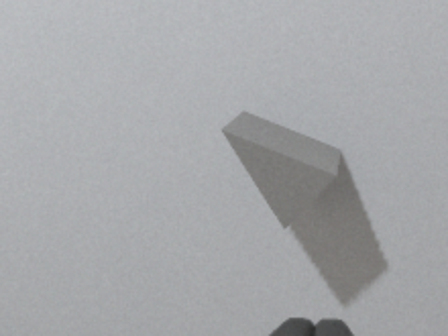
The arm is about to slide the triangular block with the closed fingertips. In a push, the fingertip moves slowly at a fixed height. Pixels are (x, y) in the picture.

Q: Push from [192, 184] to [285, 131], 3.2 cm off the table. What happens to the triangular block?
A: It slides, and turns clockwise by about 60° (seen from above).
